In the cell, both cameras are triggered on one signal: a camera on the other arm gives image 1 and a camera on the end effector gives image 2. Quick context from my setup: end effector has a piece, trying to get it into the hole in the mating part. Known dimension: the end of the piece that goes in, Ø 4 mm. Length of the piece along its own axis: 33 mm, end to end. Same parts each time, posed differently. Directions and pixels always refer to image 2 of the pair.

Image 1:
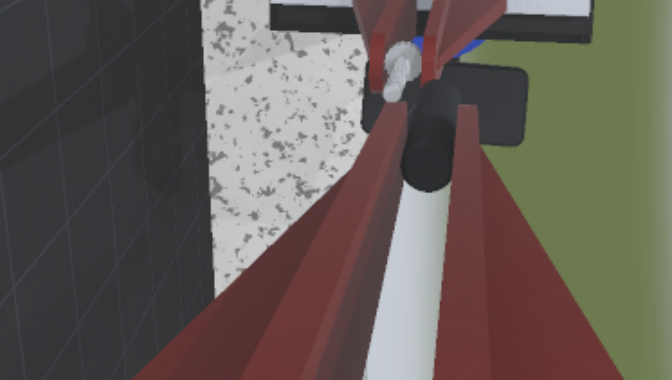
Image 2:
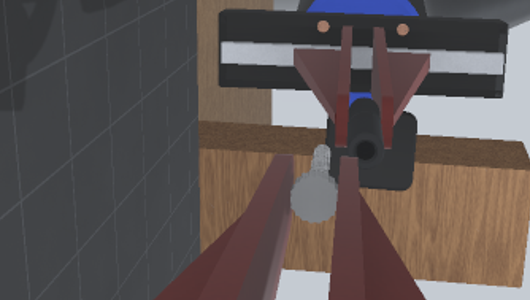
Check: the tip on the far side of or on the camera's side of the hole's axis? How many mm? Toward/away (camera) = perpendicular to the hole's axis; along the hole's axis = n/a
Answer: 0.7 mm to the far side
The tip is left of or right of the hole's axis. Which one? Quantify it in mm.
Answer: 10.0 mm left
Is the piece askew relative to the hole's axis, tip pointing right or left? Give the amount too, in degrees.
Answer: 0°
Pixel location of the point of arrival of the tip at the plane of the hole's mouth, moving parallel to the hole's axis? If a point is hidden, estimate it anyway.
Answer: [322, 151]

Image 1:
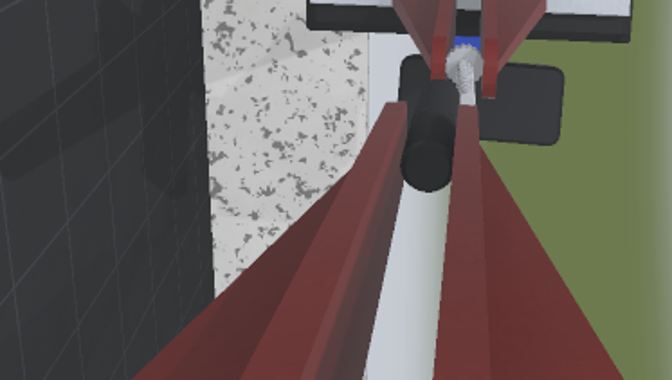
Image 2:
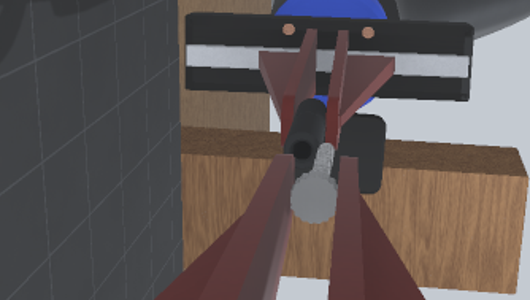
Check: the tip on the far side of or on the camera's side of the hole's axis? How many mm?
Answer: 1.5 mm to the camera's side
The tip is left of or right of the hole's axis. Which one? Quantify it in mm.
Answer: 5.5 mm right
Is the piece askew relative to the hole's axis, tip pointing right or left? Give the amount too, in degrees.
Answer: 1° right
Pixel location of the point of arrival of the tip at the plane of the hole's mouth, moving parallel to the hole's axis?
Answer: [326, 150]
